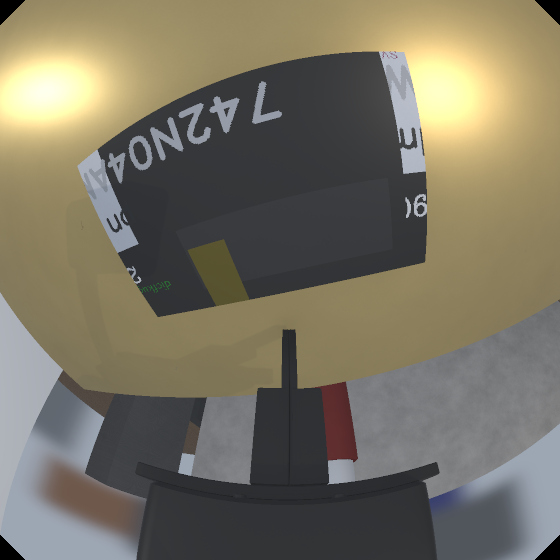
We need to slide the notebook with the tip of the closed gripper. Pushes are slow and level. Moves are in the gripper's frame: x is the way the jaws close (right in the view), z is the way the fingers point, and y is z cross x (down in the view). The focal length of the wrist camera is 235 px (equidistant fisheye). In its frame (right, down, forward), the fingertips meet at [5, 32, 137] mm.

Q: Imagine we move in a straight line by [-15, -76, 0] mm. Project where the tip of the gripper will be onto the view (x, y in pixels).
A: [257, 206]

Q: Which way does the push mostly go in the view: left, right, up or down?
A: up

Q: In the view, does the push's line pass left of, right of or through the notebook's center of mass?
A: Through it

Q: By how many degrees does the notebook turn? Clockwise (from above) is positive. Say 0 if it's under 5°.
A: 0
